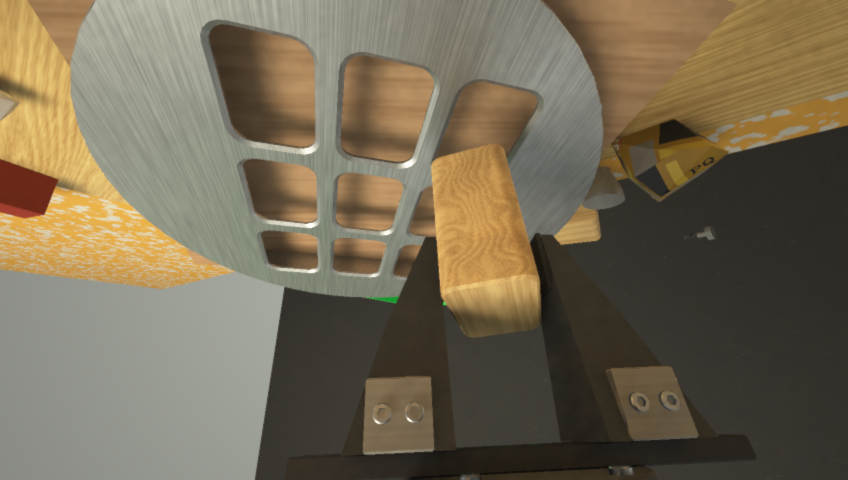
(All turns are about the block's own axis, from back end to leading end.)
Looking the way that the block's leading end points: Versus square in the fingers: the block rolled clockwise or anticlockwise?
Anticlockwise

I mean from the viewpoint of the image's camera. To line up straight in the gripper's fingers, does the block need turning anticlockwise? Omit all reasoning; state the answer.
No

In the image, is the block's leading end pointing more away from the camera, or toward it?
Away
